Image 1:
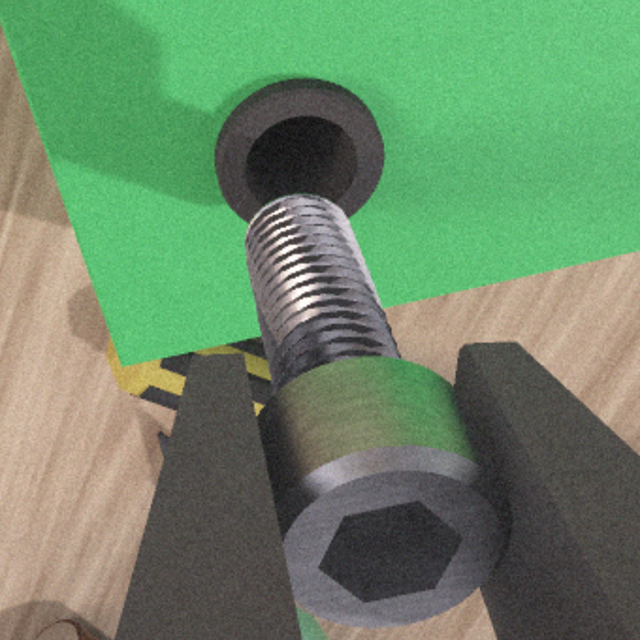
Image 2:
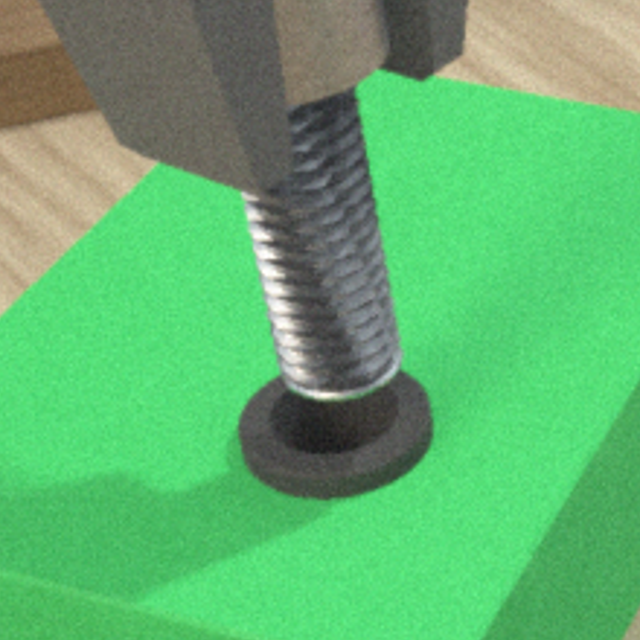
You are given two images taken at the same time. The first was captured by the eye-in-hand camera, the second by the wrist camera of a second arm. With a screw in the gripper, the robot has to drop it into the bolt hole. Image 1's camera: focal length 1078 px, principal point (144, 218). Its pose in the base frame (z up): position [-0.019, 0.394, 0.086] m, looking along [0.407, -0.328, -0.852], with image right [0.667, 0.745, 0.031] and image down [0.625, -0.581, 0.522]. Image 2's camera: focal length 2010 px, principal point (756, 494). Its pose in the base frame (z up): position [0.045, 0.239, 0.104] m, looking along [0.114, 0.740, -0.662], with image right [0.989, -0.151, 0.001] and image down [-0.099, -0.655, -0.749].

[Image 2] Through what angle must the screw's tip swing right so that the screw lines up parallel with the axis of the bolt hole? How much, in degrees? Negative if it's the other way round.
-1

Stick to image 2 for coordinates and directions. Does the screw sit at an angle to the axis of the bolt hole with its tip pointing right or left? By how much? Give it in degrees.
1° right

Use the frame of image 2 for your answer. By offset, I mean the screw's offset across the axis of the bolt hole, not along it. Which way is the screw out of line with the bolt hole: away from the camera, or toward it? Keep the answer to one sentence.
It is out of line toward the camera.

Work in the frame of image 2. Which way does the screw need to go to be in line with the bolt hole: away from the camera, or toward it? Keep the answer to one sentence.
It needs to go away from the camera.

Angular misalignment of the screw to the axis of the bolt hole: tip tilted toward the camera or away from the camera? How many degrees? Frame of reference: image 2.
1° toward

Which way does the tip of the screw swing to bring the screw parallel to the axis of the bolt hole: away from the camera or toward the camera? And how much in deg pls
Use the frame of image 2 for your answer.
1° away

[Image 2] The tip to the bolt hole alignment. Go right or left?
left

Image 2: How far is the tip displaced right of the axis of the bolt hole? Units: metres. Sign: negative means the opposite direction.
0.0013

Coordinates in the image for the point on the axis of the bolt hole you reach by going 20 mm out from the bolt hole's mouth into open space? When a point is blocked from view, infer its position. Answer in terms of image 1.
(340, 288)

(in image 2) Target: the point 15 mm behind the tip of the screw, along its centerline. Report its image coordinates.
(311, 207)

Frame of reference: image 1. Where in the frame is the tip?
(296, 237)

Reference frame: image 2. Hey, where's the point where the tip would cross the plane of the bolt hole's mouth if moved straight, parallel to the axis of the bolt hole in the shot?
(354, 435)

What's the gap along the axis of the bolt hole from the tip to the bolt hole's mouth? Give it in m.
0.0072 m

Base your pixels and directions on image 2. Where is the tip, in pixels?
(342, 366)

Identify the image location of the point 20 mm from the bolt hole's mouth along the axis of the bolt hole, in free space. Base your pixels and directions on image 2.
(298, 212)

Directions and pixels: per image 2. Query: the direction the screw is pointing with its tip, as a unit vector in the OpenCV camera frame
[0.02, 0.76, 0.65]

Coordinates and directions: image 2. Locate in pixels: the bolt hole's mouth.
(334, 413)

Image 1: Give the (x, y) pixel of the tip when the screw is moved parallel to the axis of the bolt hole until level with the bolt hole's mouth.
(285, 197)

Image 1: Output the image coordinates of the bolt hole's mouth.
(301, 166)
